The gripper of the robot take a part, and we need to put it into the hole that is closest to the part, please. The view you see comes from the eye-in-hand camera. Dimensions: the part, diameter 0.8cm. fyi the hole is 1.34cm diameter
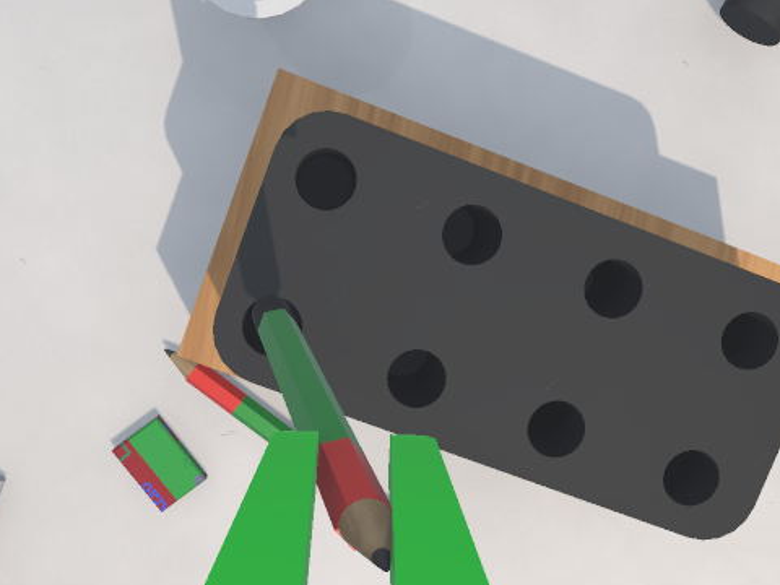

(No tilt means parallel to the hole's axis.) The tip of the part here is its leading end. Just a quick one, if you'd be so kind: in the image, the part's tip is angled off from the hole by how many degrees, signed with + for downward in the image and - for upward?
-10°
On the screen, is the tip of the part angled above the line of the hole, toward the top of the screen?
Yes
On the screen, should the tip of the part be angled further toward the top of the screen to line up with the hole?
No
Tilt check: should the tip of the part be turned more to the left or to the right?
right
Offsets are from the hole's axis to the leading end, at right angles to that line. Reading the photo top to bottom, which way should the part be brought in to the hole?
Toward the bottom
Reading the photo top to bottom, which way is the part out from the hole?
Toward the top
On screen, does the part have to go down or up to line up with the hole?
Down
